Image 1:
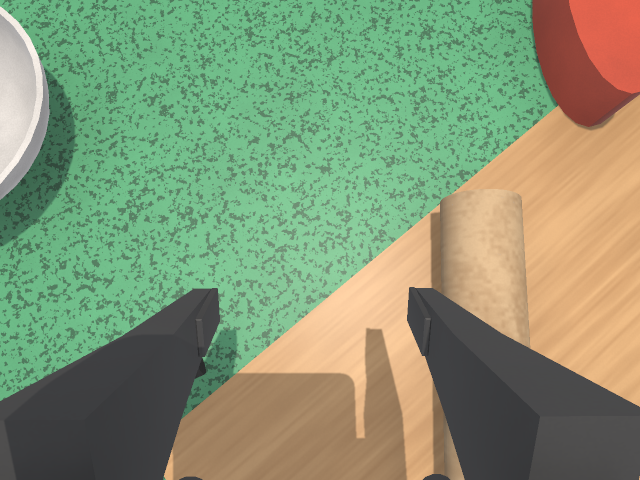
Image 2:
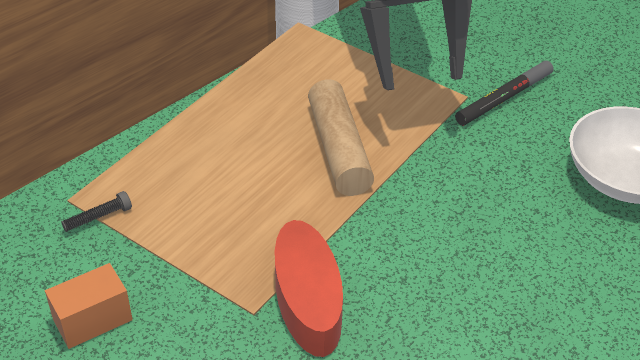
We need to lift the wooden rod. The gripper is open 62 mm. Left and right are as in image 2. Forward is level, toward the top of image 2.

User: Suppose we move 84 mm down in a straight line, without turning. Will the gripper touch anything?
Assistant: Yes
